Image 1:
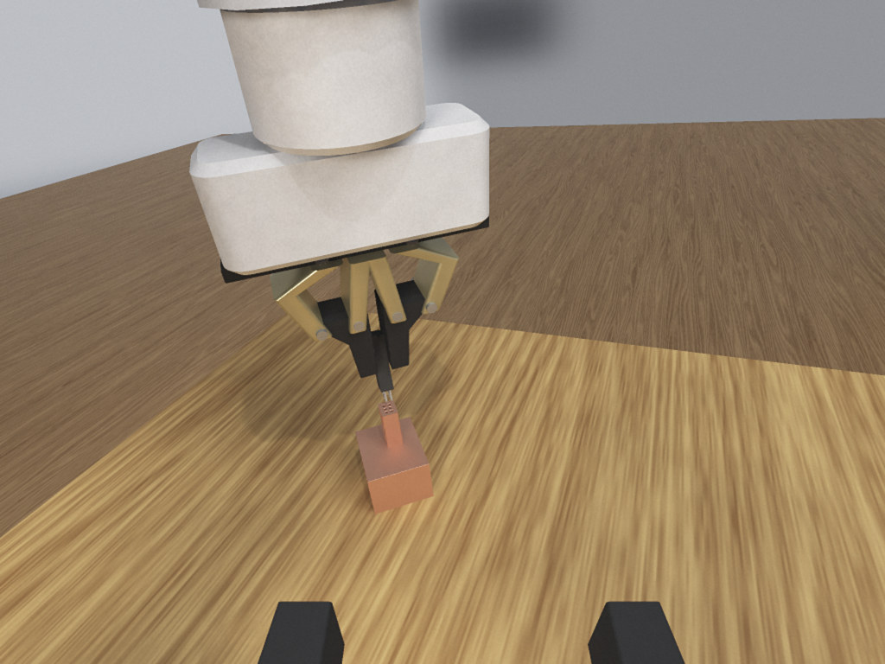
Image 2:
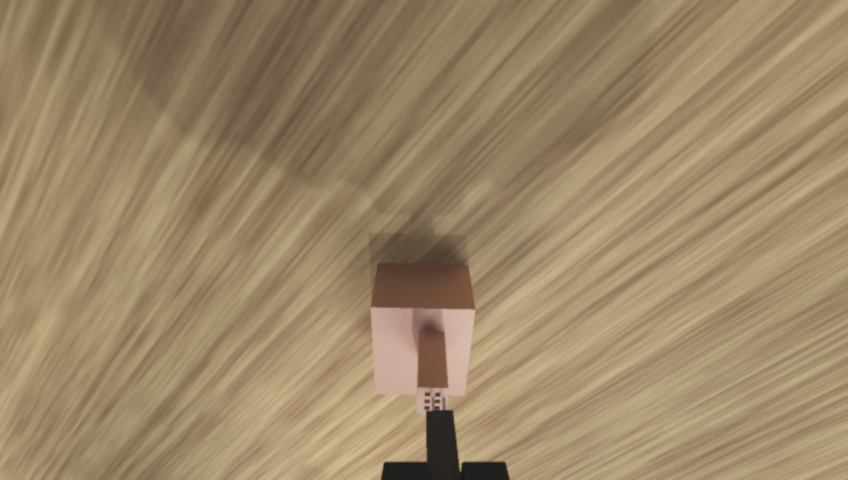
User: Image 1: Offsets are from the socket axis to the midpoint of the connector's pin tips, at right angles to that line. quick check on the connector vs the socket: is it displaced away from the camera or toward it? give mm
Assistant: away from the camera, 2.7 mm
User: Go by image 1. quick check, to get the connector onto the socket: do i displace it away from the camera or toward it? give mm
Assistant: toward the camera, 2.7 mm
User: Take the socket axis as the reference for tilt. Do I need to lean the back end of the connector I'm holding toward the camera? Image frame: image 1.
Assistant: Yes.
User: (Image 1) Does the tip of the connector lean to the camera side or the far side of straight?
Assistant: It leans to the camera side, by 12°.
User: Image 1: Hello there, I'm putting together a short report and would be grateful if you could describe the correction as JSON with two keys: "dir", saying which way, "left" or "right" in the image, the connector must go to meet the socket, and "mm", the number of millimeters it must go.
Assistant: {"dir": "left", "mm": 0.9}
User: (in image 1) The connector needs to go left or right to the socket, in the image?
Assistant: Left
